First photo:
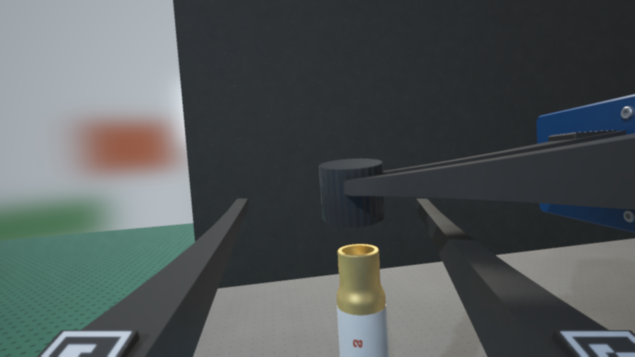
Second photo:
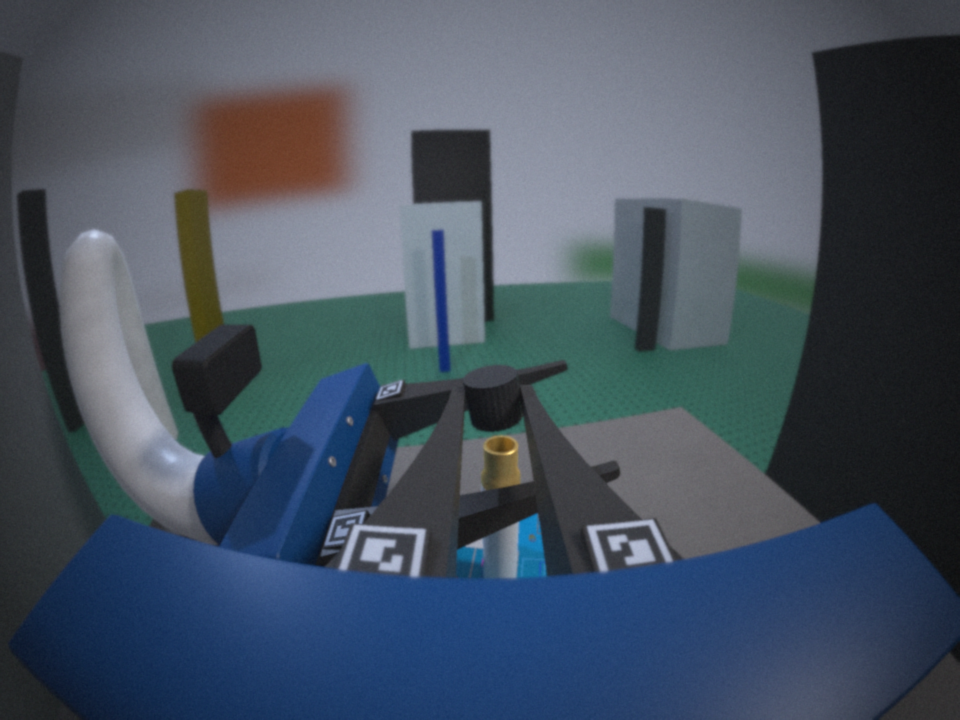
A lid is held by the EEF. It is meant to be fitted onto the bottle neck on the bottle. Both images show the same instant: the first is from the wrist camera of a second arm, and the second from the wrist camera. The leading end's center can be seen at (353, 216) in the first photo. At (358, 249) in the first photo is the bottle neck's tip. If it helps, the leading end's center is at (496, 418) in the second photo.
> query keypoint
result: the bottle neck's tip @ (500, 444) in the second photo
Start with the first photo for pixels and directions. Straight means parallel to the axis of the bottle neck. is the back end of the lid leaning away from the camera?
no

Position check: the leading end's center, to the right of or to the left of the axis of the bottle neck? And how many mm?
left, 1.1 mm

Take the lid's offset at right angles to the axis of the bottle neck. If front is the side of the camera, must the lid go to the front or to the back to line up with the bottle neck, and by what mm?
To the back, 1.8 mm.

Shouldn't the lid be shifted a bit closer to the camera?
No
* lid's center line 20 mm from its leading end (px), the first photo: (350, 164)
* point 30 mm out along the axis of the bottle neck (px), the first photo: (353, 172)
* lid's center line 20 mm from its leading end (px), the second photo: (490, 376)
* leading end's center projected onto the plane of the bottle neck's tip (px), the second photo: (496, 443)
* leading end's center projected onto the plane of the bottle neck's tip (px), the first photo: (355, 251)
